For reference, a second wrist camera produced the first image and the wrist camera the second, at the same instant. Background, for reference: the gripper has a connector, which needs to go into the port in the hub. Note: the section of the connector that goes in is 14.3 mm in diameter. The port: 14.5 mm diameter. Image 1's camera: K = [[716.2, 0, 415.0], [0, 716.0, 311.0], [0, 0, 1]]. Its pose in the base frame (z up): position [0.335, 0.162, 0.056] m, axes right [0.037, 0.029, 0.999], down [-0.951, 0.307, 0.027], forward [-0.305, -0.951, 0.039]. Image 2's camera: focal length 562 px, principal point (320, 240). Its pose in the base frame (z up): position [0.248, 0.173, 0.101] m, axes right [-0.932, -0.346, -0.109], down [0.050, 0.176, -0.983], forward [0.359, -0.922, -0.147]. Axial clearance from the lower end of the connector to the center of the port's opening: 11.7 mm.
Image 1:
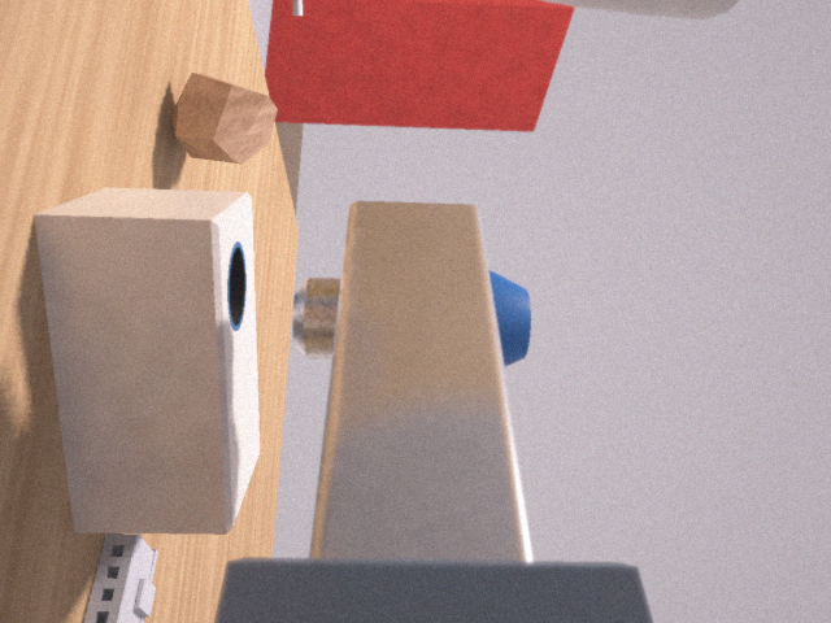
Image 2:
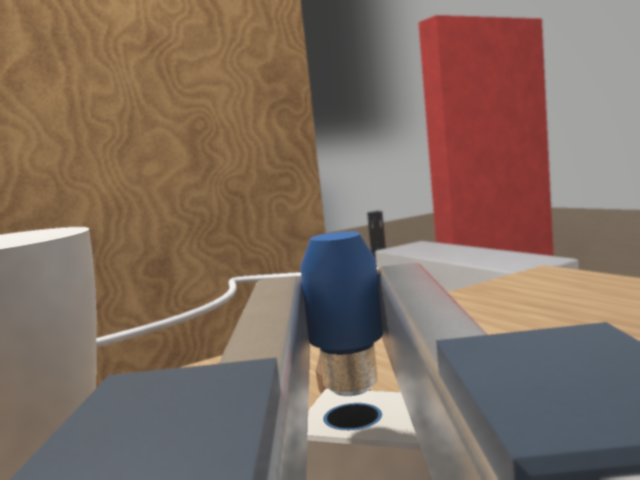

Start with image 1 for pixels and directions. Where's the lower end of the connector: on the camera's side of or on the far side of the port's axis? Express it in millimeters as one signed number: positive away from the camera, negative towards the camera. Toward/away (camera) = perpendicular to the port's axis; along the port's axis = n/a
-6

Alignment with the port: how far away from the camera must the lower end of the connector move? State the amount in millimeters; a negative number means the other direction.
6

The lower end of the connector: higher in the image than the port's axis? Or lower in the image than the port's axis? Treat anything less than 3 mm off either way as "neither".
Lower
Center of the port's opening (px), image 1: (237, 286)
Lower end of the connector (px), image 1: (296, 317)
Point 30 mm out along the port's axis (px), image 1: (400, 291)
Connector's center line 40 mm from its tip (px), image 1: (522, 323)
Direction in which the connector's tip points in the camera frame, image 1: [-1.00, -0.03, -0.04]
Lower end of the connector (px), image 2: (351, 388)
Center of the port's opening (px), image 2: (352, 416)
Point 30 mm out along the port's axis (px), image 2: (341, 312)
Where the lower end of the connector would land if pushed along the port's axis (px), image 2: (355, 430)
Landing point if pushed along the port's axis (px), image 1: (229, 315)
